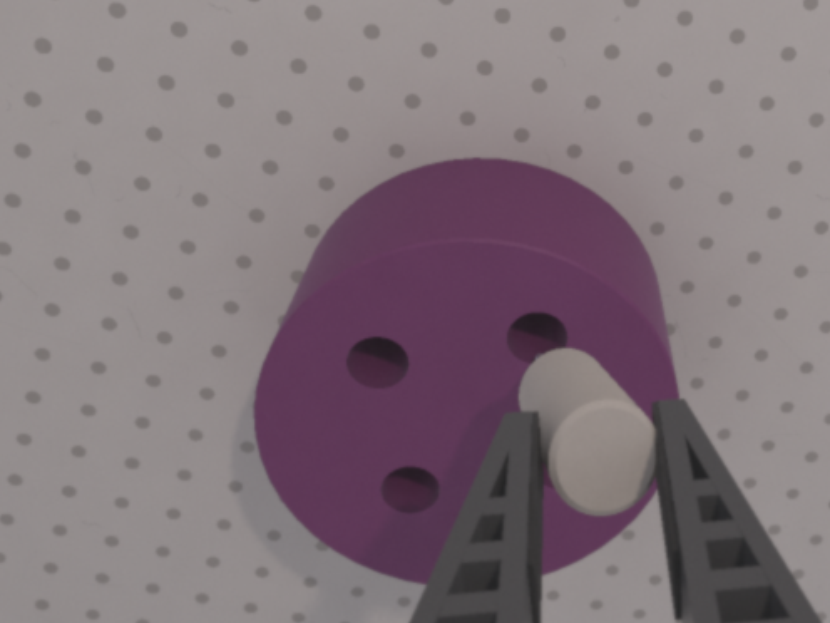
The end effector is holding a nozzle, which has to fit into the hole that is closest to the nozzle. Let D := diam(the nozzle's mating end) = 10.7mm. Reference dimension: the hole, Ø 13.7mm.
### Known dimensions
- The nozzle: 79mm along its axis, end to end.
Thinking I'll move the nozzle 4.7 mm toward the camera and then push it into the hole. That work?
No. Swing the nozzle's tail end 7 deg left and 24 deg away from the camera, pivoting on its tip. Then make that move, and push it straight in.
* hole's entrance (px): (537, 338)
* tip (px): (540, 357)
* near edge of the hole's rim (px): (537, 312)
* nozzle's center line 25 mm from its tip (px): (556, 381)

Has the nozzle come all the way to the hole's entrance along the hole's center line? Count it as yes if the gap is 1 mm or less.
yes
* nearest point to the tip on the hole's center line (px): (537, 339)
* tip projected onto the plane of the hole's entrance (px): (540, 356)
